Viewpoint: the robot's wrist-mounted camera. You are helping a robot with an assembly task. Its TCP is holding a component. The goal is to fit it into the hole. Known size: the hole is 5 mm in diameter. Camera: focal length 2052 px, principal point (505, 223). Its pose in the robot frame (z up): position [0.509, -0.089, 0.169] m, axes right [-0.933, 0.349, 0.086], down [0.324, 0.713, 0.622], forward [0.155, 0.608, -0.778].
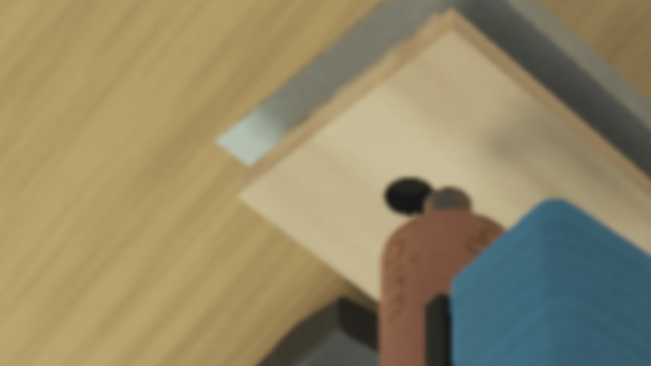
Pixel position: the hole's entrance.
(409, 196)
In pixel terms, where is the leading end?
(448, 203)
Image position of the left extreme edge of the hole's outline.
(383, 196)
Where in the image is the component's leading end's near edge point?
(448, 185)
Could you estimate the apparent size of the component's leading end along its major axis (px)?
48 px
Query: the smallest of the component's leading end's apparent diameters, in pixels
37 px
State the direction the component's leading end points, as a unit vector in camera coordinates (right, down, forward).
[-0.04, -0.65, 0.76]
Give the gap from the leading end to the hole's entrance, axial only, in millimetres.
5.8 mm
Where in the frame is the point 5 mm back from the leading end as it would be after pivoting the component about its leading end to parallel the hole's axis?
(449, 240)
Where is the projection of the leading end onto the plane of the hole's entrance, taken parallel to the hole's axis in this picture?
(447, 163)
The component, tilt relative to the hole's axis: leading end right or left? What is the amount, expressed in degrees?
Left, 1°
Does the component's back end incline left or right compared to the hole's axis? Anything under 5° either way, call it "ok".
ok
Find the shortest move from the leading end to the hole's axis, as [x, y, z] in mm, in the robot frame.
[4.8, 2.4, -0.4]
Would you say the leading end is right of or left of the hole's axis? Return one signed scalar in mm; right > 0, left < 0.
3.6
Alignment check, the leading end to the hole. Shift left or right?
Left
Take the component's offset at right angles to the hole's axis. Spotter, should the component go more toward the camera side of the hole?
No
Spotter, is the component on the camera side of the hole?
Yes
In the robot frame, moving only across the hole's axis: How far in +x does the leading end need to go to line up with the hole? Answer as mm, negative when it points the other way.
4.8
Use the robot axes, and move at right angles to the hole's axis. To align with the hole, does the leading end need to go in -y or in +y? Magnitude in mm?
+y, 2.4 mm
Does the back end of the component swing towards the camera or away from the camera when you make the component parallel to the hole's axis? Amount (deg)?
Away, 1°
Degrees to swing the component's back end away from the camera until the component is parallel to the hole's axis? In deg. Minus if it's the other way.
1
